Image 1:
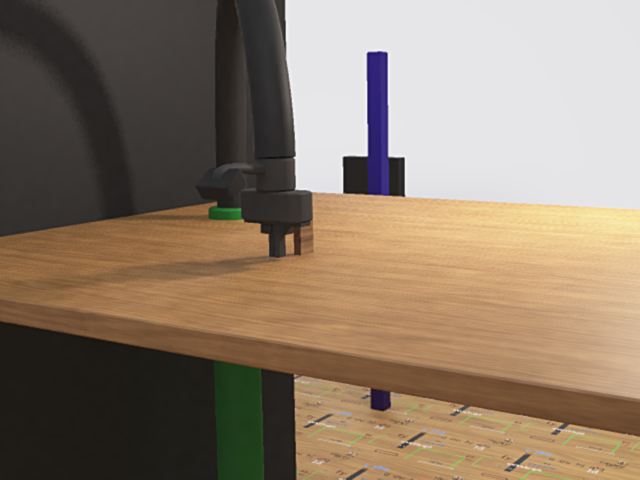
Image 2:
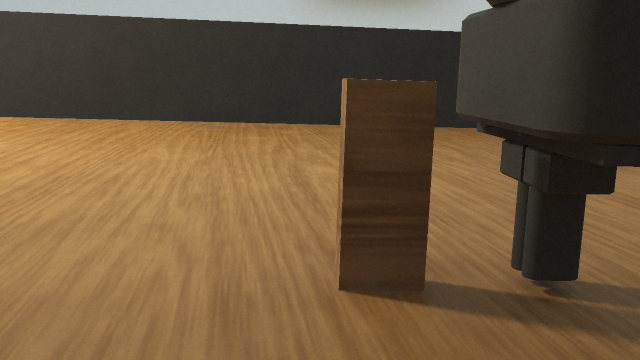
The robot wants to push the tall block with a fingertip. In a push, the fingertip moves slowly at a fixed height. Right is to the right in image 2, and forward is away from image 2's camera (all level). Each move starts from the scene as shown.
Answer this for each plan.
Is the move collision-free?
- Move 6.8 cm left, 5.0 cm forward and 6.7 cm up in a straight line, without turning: Yes.
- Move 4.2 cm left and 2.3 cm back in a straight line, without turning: No.
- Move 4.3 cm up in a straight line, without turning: Yes.
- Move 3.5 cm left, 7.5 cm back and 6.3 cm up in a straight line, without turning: Yes.
